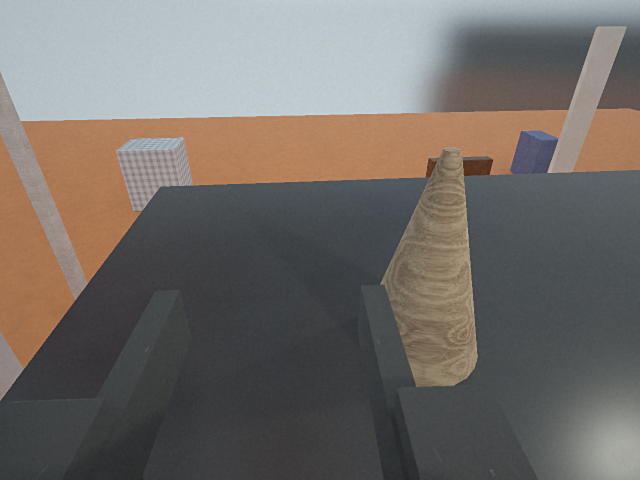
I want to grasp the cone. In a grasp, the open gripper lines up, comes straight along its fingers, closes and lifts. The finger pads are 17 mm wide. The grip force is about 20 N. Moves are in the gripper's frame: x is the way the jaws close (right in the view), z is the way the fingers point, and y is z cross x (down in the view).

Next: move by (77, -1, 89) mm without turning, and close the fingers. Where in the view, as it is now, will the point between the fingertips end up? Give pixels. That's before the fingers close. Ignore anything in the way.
(439, 183)

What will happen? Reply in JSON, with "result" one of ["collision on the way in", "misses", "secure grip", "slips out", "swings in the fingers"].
{"result": "secure grip"}
